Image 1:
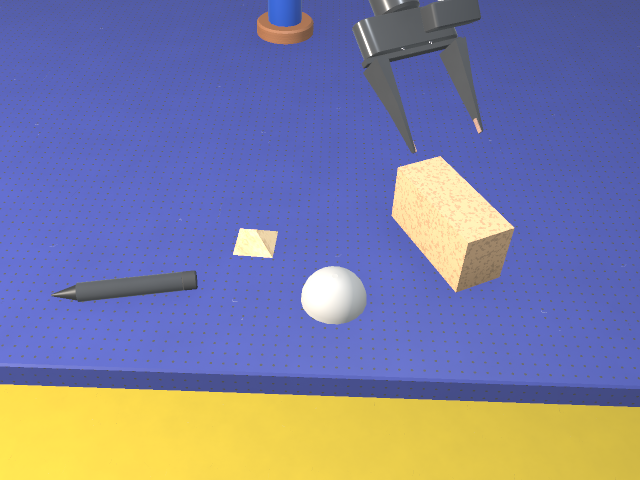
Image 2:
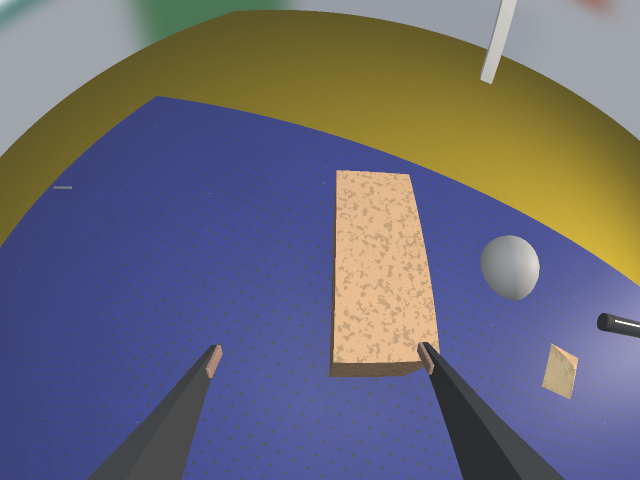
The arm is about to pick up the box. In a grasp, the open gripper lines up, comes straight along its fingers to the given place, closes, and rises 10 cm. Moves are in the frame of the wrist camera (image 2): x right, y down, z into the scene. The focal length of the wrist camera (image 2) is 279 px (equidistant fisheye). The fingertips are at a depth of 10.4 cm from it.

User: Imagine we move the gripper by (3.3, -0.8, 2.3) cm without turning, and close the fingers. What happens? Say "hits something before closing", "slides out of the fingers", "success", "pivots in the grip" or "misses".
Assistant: misses
